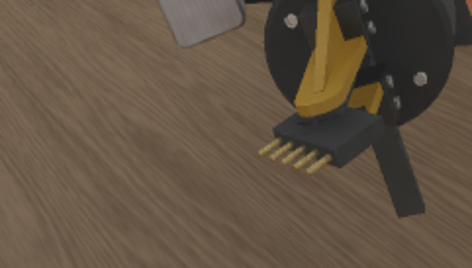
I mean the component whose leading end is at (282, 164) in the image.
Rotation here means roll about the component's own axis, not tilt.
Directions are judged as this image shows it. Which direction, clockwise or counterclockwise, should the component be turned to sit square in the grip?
Counterclockwise
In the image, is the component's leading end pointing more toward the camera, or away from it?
Toward
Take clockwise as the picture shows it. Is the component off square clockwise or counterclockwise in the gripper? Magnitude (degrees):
9° clockwise
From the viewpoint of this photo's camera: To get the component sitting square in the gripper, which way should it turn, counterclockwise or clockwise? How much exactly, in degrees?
9° counterclockwise
